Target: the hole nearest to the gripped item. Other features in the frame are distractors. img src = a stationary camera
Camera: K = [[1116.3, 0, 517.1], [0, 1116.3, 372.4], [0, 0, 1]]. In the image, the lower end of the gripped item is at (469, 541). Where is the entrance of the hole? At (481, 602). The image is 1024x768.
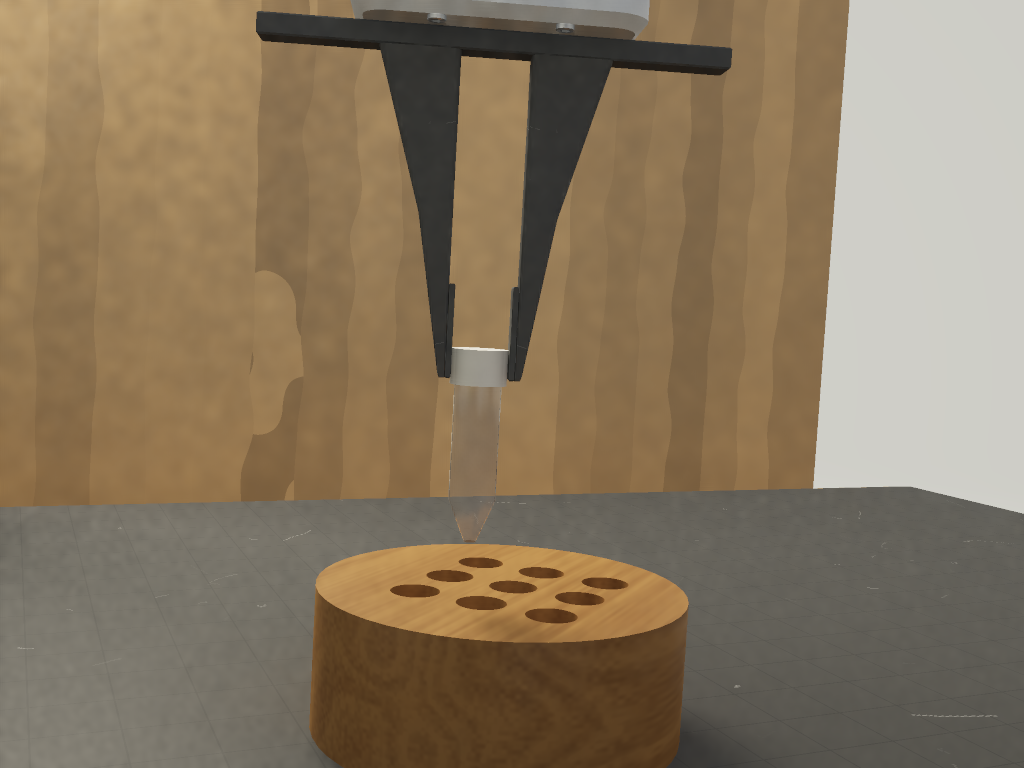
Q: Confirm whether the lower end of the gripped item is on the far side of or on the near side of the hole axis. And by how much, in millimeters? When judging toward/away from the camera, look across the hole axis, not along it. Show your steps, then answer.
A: Tip at (469, 541), hole at (481, 602)
Gap along the axis ≈ 17.2 mm
Pushed straight in, it lands at (466, 600)
Its miss has a component of 2.1 px to the far side
Scale that way ≈ 0.94 px/mm
Offset = 2.1 / 0.94 = 2.2 mm
Answer: Far side, 2.2 mm
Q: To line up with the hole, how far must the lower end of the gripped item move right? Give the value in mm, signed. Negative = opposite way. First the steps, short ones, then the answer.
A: Tip at (469, 541), hole at (481, 602)
Gap along the axis ≈ 17.2 mm
Pushed straight in, it lands at (466, 600)
Its miss has a component of 15.2 px left
Scale that way ≈ 3.48 px/mm
Offset = 15.2 / 3.48 = 4.4 mm
Answer: 4.4
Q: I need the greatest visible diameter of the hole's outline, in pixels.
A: 51 px
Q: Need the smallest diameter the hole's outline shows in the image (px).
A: 14 px
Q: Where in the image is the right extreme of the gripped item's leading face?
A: (475, 541)
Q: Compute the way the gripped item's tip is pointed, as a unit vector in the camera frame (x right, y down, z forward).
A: [-0.06, 1.00, 0.07]
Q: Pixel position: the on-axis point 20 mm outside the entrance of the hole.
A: (485, 534)
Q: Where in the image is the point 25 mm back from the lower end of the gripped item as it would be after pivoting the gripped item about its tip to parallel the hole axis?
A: (474, 455)
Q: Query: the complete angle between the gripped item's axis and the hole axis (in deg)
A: 0°
